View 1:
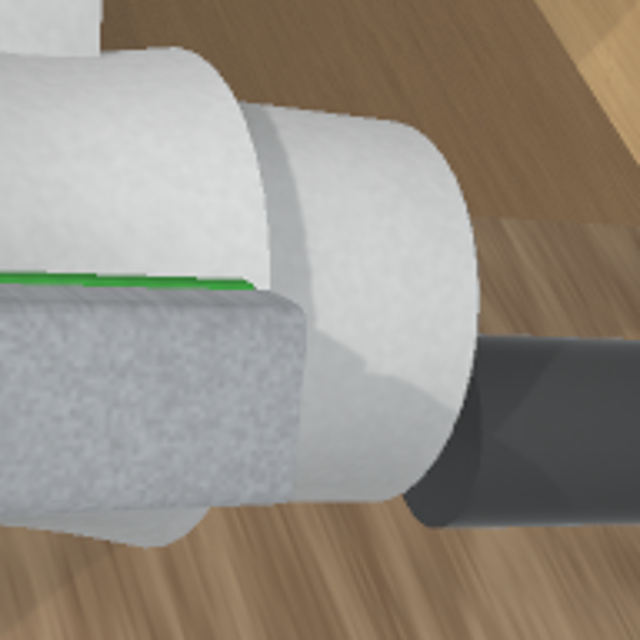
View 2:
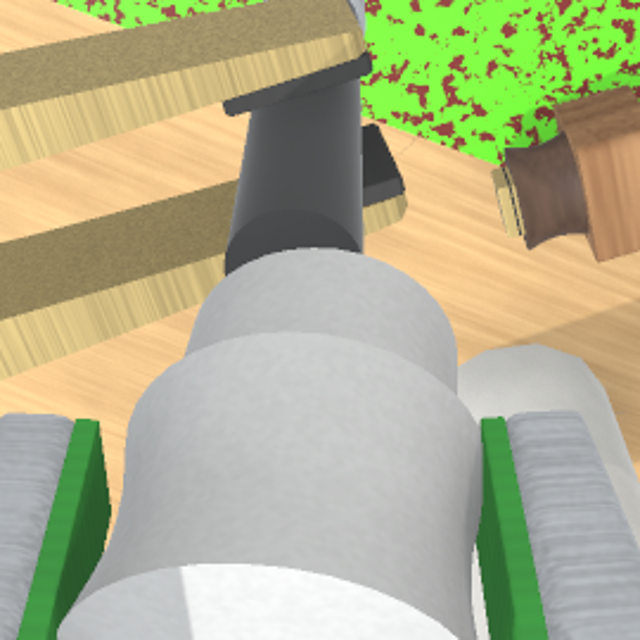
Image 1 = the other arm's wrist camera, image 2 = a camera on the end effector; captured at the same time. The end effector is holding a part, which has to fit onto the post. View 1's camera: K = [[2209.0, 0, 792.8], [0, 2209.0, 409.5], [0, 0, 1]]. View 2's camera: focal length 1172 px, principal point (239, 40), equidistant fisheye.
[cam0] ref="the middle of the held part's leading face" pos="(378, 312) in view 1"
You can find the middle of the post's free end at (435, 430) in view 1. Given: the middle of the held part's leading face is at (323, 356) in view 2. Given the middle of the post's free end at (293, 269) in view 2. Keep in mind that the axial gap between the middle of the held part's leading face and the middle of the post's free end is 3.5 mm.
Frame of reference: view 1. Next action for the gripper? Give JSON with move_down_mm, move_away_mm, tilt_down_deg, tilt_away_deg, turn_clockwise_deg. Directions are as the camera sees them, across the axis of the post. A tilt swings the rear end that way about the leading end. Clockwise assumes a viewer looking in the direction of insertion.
{"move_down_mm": 7.4, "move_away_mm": -1.2, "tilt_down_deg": 1, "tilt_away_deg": 4, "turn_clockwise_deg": 0}
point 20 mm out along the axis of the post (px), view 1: (125, 428)
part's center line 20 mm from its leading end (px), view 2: (298, 519)
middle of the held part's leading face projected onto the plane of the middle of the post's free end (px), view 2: (324, 332)
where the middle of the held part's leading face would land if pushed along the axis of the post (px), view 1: (429, 314)
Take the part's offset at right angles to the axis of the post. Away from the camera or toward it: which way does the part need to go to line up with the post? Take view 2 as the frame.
toward
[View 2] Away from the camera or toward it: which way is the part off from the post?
away
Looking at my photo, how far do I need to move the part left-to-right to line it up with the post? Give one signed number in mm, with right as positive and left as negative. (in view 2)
-3 mm
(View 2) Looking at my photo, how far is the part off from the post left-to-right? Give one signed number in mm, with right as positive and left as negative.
+3 mm
